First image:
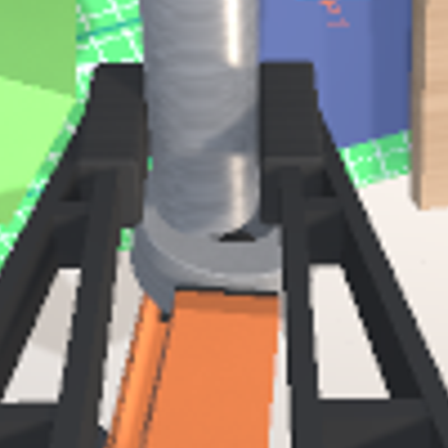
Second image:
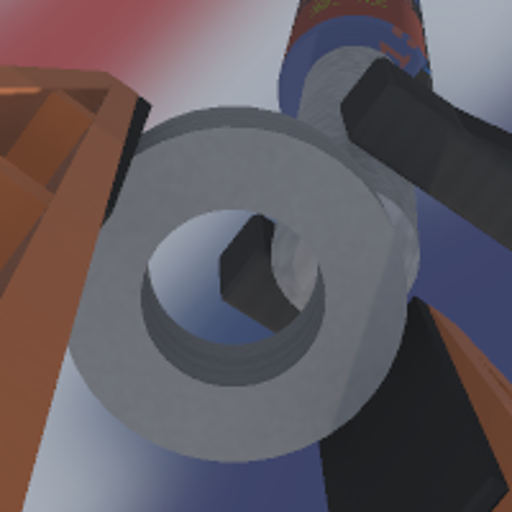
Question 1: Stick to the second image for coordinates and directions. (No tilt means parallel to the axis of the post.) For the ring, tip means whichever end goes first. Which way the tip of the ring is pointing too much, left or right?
It points too much to the left.

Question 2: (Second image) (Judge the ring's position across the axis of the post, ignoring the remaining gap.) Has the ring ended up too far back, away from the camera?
No

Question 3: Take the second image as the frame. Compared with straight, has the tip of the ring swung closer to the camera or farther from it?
farther

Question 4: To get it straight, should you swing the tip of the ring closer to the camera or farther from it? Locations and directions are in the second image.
closer

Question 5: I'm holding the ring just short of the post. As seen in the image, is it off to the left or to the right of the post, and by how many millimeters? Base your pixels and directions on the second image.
To the left, 8.7 mm
